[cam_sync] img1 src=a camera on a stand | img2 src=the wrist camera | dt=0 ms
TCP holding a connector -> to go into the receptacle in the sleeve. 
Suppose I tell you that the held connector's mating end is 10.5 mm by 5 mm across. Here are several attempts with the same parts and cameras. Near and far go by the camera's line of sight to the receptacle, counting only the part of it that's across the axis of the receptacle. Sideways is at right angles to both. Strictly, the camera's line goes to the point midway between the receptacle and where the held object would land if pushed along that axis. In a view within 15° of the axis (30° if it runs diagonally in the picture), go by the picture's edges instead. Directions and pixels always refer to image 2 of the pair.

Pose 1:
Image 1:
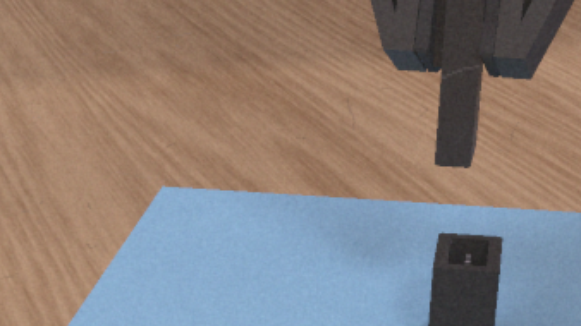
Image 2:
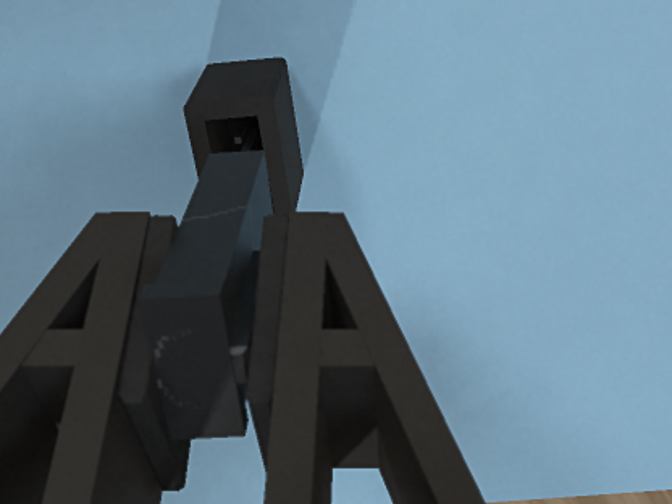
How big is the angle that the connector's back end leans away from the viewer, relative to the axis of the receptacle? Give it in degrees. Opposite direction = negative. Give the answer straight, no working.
0.2
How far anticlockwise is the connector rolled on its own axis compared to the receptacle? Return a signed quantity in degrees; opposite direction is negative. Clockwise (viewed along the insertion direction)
-1.9
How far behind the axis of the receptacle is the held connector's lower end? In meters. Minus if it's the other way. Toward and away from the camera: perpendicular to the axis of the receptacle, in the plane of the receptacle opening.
-0.0034
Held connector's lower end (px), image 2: [245, 203]

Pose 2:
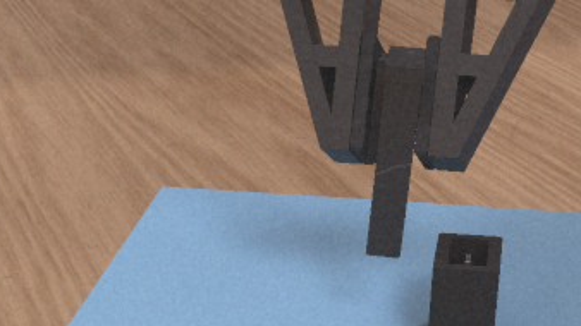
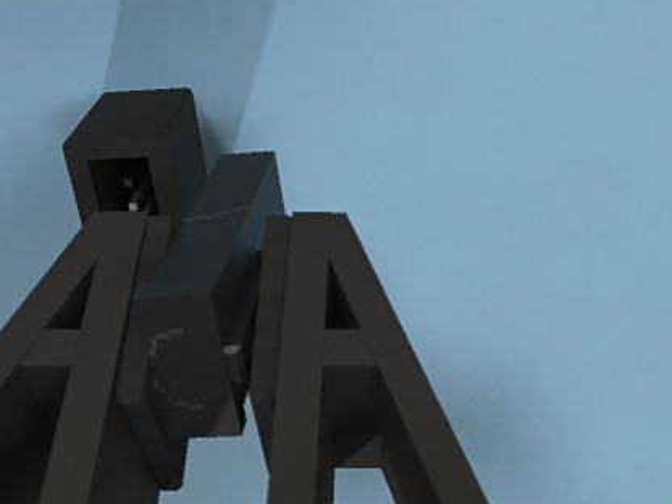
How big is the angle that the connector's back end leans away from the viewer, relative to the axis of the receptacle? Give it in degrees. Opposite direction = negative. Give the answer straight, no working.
1.7
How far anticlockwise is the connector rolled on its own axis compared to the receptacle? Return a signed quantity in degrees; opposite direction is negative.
1.9
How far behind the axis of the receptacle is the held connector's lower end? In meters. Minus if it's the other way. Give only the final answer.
-0.0065
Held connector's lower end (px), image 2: [258, 203]
